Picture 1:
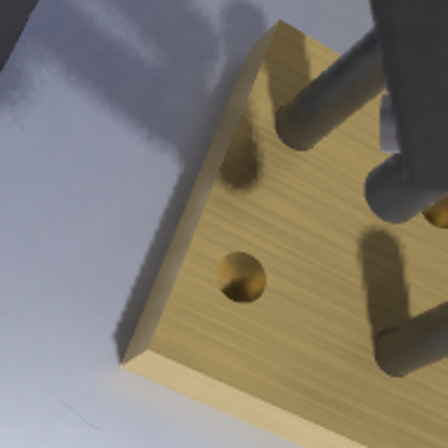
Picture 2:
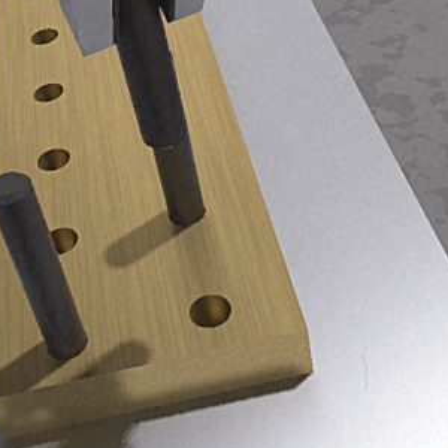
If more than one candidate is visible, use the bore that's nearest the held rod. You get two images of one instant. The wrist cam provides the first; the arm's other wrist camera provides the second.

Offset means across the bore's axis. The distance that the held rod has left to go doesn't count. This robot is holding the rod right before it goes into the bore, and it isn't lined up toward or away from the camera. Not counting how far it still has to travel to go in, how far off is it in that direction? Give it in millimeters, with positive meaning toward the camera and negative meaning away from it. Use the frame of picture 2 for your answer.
-2.8 mm
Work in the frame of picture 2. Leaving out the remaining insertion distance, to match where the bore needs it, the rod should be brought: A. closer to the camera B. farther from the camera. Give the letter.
A
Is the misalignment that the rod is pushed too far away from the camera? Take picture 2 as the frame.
Yes
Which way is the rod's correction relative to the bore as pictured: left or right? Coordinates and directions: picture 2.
Right
